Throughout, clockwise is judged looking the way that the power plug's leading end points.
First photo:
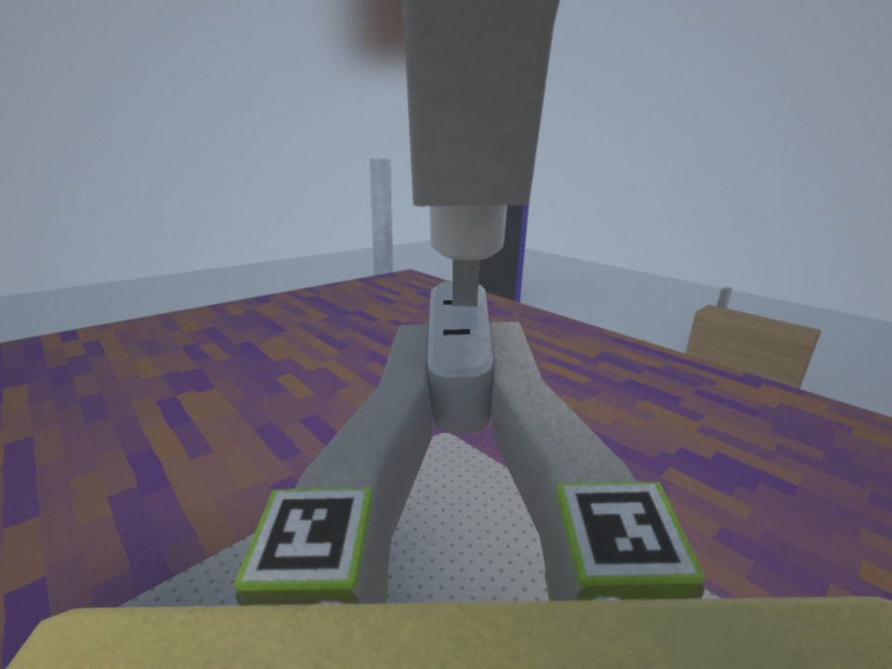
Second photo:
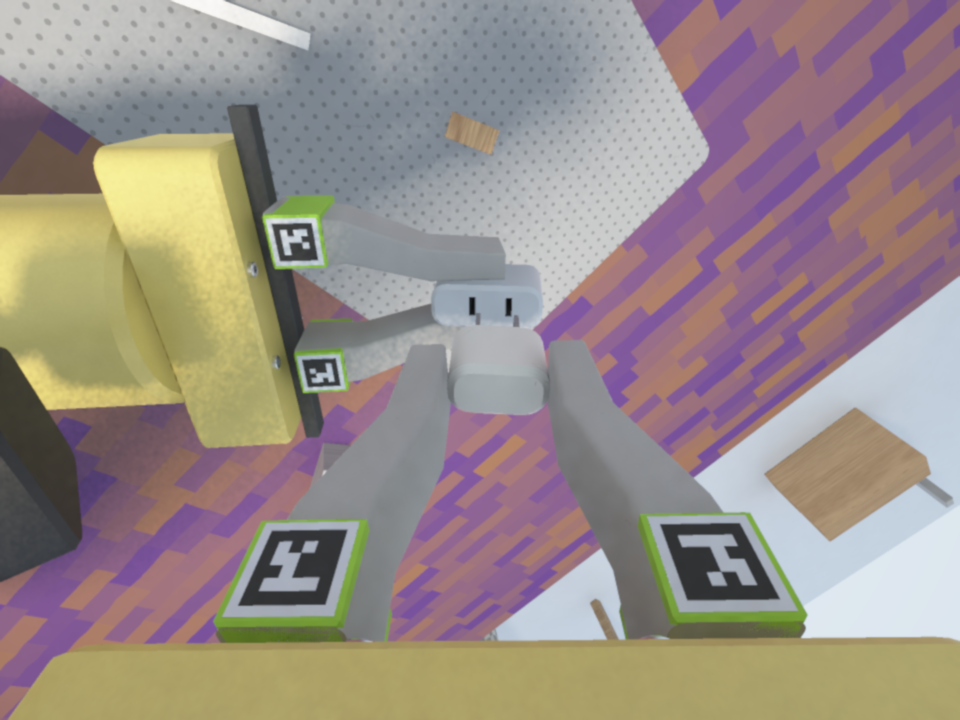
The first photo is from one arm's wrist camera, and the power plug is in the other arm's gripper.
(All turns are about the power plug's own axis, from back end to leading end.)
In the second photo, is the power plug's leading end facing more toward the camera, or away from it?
Away

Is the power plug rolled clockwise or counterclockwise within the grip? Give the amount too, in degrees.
Clockwise, 5.5 degrees
